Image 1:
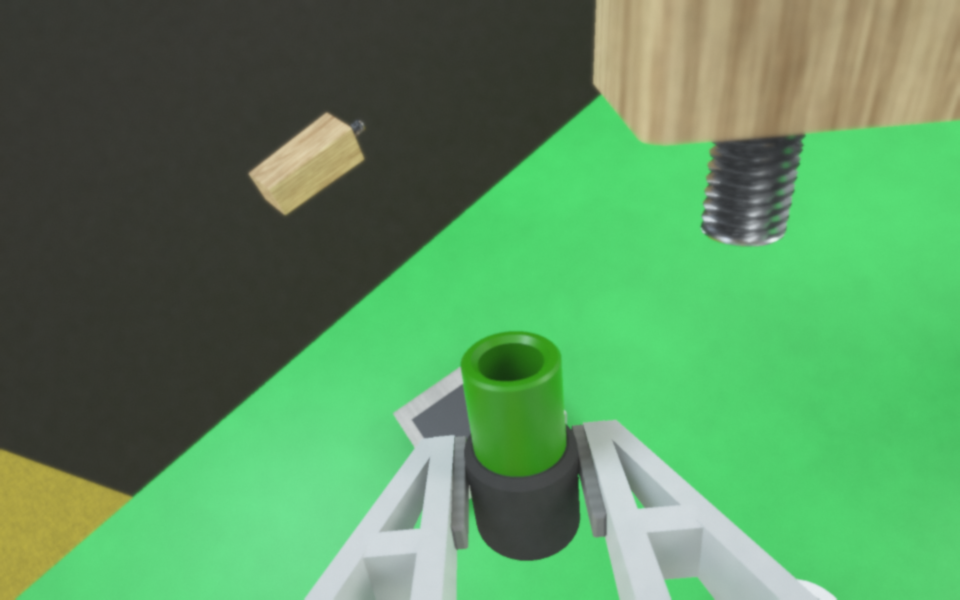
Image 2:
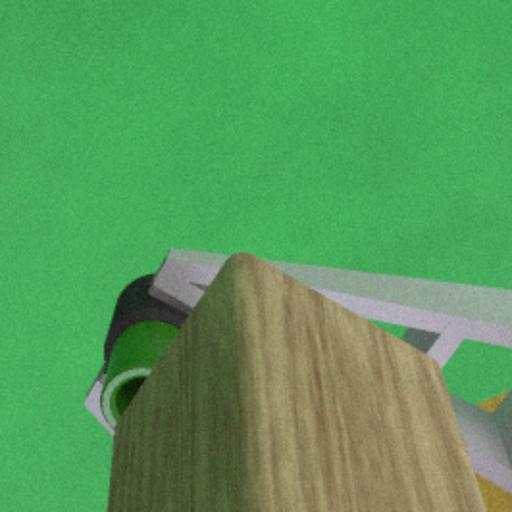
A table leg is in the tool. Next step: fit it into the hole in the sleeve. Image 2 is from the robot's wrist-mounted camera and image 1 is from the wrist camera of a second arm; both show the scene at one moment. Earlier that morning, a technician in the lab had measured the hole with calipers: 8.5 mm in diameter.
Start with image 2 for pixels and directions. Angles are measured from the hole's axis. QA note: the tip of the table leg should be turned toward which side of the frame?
Right

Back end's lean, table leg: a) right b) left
a

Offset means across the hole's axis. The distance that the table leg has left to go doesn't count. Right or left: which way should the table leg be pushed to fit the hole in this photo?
It should be pushed to the left.

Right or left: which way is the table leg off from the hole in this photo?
It's off to the right.

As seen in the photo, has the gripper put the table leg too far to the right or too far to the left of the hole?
It has put it too far to the right.

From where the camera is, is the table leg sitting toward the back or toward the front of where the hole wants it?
front

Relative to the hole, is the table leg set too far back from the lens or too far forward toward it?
Too far forward toward the lens, 20.0 mm.
